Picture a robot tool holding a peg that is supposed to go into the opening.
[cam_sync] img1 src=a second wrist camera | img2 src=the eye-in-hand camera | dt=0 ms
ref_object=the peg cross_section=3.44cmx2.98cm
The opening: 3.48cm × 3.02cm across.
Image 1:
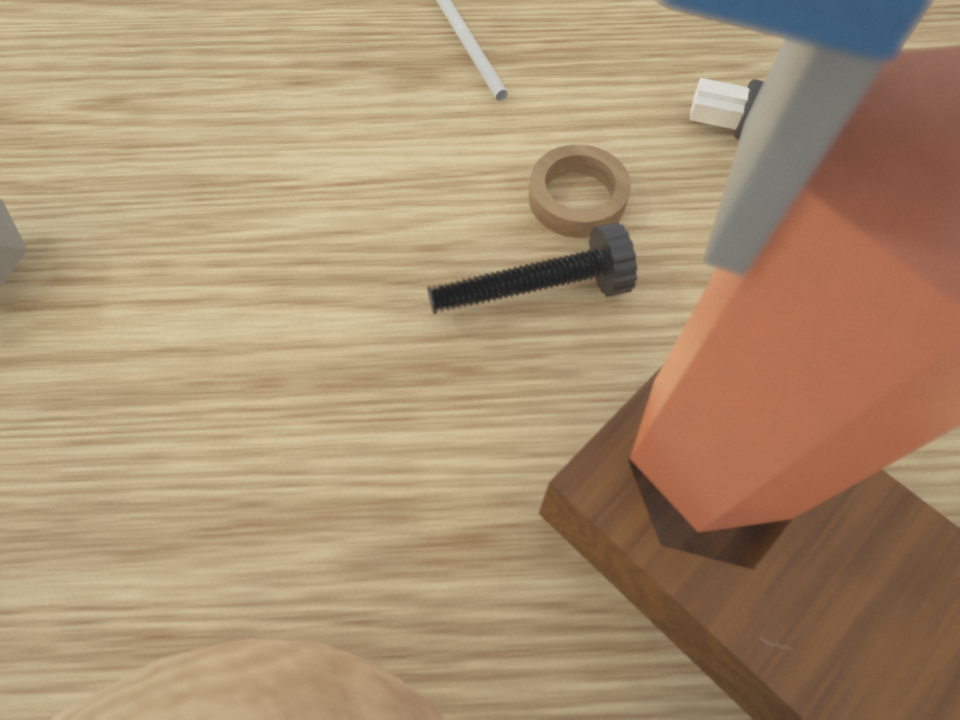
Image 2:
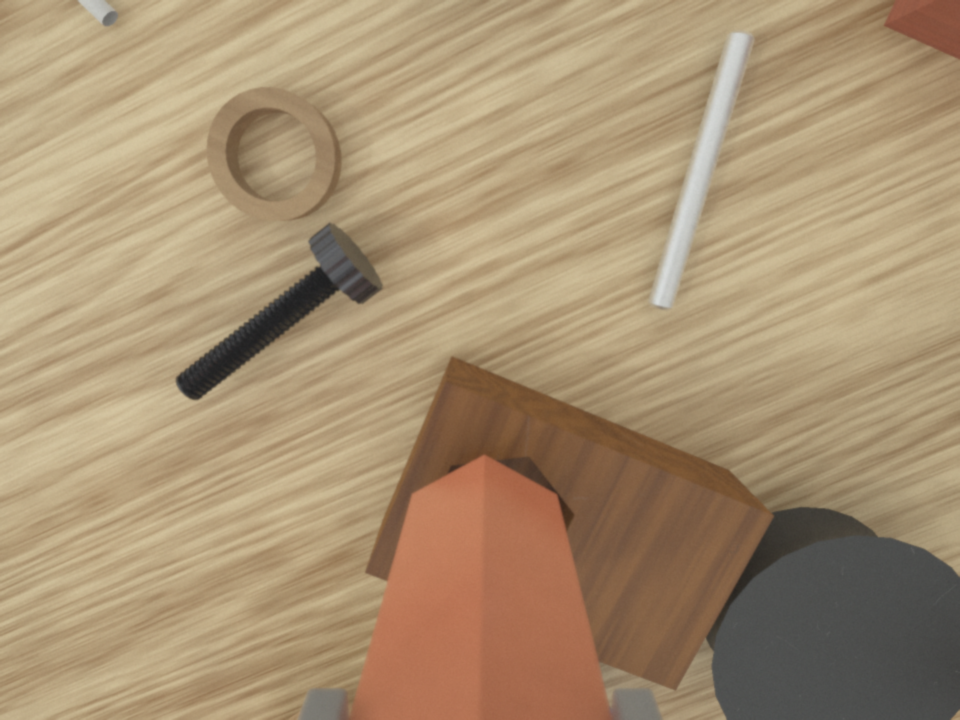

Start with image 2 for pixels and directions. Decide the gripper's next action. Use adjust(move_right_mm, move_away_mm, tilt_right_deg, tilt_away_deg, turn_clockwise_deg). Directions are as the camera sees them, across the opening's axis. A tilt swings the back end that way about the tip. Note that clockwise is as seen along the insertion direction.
adjust(3.0, 3.1, 0, 0, 23)
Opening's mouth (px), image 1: (714, 482)
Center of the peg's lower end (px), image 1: (719, 446)
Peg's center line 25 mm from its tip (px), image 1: (772, 391)
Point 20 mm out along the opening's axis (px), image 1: (752, 449)
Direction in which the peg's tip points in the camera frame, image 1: [0.01, 0.45, 0.89]
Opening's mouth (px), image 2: (498, 523)
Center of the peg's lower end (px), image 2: (484, 532)
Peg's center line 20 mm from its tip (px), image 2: (483, 585)
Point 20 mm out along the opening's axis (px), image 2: (500, 570)
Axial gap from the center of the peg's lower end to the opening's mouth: 10.3 mm
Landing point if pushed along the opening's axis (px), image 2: (484, 511)
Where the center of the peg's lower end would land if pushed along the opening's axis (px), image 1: (703, 462)
